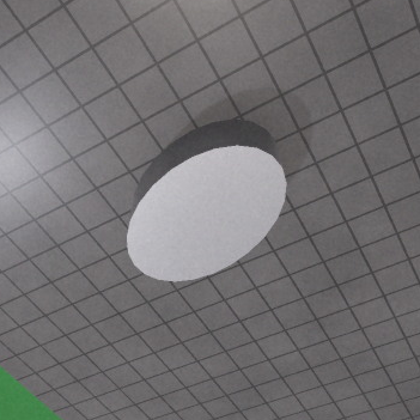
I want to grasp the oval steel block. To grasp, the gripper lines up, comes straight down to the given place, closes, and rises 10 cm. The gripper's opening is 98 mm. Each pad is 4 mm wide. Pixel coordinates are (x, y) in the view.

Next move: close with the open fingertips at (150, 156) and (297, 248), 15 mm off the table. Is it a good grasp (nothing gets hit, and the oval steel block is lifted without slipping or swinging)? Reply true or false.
true
